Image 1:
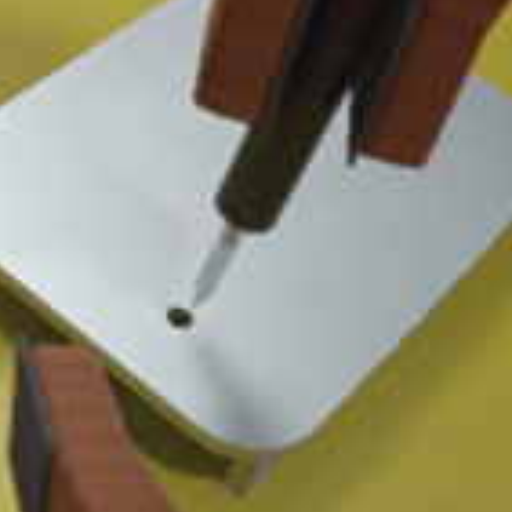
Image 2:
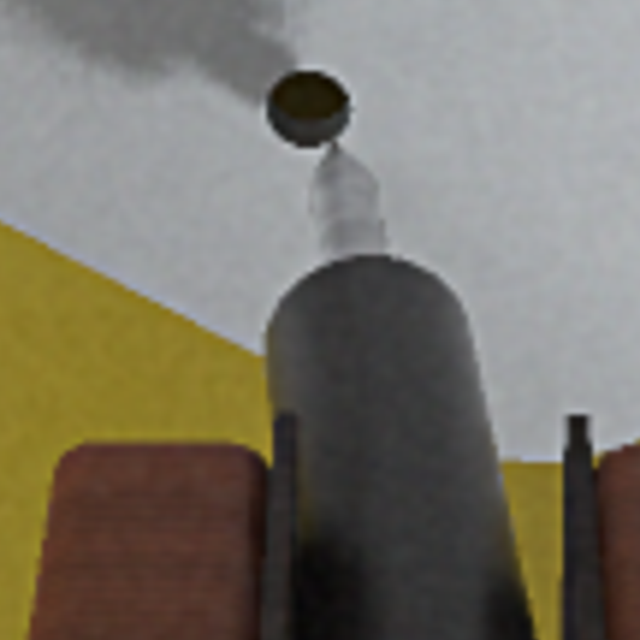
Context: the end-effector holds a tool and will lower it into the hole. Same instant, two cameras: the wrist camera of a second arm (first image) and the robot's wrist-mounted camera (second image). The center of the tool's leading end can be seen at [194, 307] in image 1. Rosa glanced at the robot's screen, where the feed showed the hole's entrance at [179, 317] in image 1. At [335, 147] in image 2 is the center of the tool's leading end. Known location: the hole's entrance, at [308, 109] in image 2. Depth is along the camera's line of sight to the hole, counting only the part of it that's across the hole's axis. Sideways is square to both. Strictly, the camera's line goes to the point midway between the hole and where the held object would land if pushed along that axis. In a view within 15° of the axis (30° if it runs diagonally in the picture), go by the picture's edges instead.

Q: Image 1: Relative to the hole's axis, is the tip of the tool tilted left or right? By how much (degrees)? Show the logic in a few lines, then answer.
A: Tip at [194, 307]
30 mm back along its center line: [293, 116]
If it were straight, that would be at [268, 109]
The difference has a component of 26.0 px right
At about 10.46 px/mm, that's 26.0 / 10.46 = 2.5 mm
Its tail end leans asin(2.5 / 30) = 5° that way, so its tip points left
Final answer: left, 5 degrees
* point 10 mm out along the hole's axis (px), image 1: [201, 259]
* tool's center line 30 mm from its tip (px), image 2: [399, 542]
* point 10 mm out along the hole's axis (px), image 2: [302, 222]
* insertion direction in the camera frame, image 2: [-0.02, -0.45, 0.89]
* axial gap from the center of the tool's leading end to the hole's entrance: 2.7 mm
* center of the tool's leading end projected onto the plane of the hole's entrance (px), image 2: [336, 118]
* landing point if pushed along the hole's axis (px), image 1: [188, 322]
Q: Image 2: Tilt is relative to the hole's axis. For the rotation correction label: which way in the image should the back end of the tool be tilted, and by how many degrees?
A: Left, 5°
